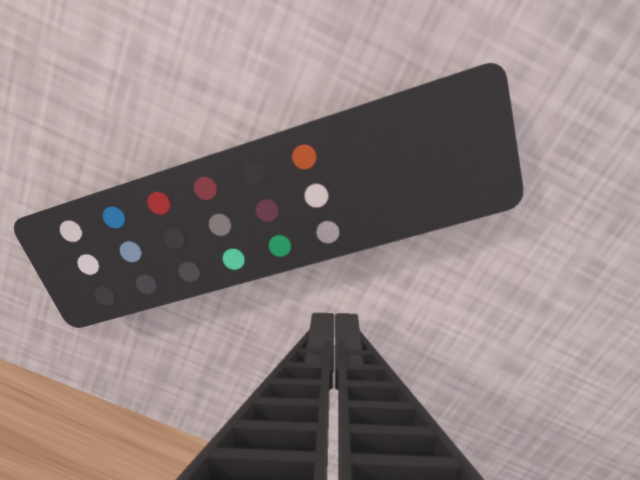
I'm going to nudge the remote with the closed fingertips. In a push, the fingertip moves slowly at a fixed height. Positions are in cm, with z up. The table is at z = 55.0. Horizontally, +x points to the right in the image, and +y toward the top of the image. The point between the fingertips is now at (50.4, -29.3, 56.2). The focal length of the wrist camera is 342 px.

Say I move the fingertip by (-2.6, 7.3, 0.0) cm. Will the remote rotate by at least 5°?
Yes
